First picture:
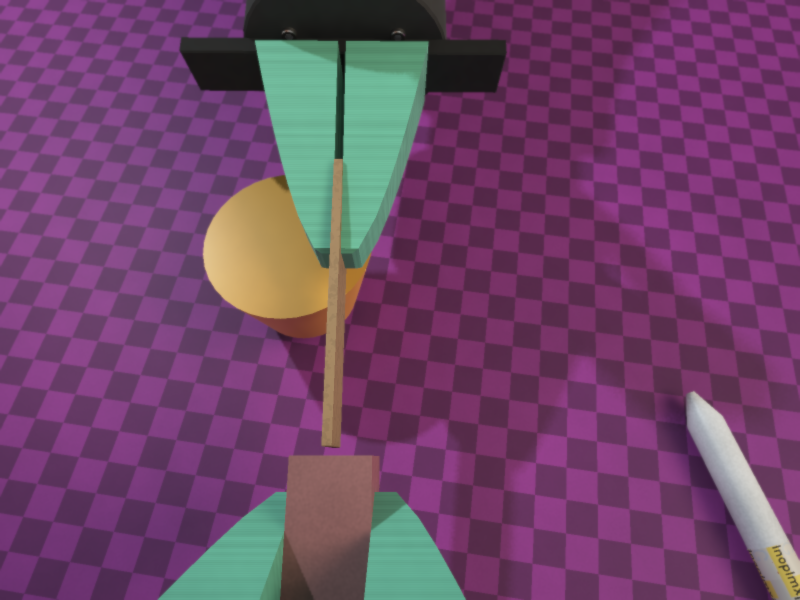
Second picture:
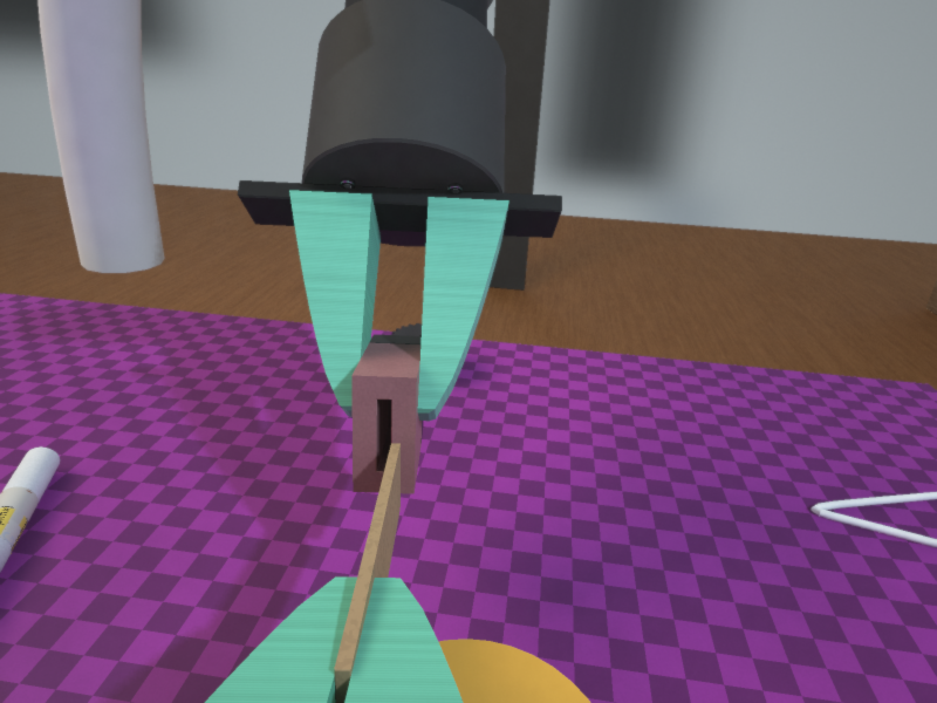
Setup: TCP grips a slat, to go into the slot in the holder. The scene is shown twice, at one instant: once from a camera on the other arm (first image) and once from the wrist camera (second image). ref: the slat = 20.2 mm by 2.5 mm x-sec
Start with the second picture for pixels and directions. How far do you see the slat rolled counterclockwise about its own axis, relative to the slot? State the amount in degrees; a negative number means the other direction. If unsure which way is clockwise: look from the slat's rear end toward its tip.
1
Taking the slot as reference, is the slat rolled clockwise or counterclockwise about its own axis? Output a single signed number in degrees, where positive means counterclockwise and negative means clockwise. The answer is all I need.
1
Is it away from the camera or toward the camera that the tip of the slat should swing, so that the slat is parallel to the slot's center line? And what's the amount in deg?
0°
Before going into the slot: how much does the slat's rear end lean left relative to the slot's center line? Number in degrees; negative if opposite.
0
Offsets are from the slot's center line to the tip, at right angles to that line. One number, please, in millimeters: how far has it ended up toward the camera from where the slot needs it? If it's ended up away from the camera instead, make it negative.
-10 mm
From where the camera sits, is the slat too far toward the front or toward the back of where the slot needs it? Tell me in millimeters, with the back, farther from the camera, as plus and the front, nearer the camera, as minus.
+10 mm
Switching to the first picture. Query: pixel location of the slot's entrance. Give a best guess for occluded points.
(340, 455)
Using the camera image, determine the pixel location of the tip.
(331, 447)
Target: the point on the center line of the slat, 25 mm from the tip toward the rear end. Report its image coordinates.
(335, 353)
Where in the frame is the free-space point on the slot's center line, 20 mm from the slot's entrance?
(343, 373)
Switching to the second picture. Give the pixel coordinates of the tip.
(395, 476)
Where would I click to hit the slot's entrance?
(383, 436)
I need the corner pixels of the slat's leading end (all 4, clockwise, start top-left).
(391, 443), (400, 443), (400, 508), (391, 508)
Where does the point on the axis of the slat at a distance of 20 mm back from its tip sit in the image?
(387, 514)
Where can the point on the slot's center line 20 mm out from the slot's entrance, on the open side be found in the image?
(374, 470)
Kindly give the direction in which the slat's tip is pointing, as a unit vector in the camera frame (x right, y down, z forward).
[-0.02, -0.28, 0.96]
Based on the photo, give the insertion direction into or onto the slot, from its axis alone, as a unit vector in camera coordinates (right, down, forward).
[-0.02, -0.28, 0.96]
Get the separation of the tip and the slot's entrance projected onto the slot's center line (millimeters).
2
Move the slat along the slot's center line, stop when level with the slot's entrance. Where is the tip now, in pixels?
(396, 472)
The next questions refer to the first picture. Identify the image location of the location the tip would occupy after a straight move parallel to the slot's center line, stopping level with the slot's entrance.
(331, 456)
